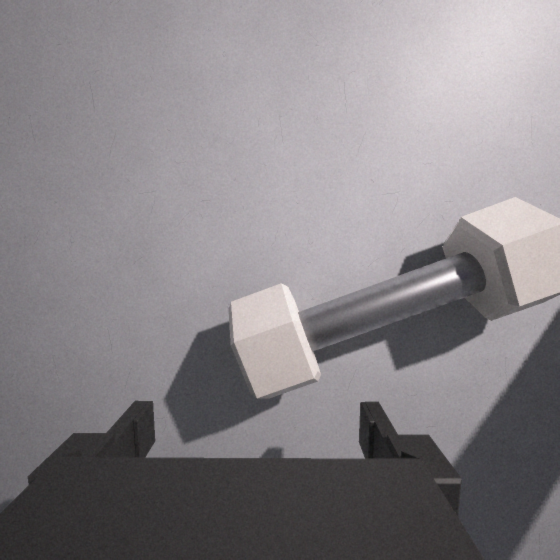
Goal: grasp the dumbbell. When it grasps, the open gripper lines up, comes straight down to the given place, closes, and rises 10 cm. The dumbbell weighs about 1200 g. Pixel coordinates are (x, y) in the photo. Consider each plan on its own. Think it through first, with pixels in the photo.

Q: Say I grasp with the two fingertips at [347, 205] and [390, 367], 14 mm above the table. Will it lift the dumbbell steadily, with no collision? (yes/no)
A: Way in: clear.
The fingers overlap it by 25 mm from their tips.
Width at the pads: 23 mm
Once gripped, the pads press on it head-on.
Weight: about 1200 g
Center of mass: [386, 302], 4 mm horizontally from the middle of where it's gripped
The pads can hold that.
Answer: yes

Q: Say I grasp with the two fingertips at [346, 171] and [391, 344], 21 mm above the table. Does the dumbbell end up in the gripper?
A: Way in: clear.
The fingers overlap it by 18 mm from their tips.
Width at the pads: 23 mm
Once gripped, the pads press on it head-on.
Weight: about 1200 g
Center of mass: [386, 302], 2 mm horizontally from the middle of where it's gripped
The pads can hold that.
Answer: Yes.
